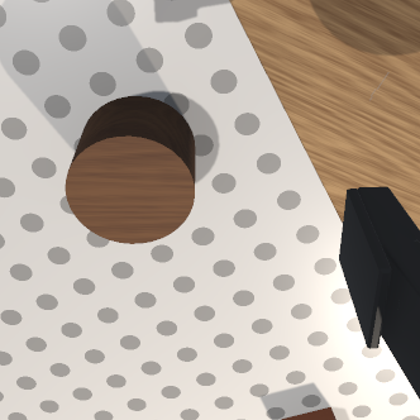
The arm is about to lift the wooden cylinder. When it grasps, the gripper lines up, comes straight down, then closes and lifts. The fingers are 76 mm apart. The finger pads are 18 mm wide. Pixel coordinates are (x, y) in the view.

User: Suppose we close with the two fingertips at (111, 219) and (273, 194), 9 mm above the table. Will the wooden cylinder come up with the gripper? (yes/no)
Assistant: no
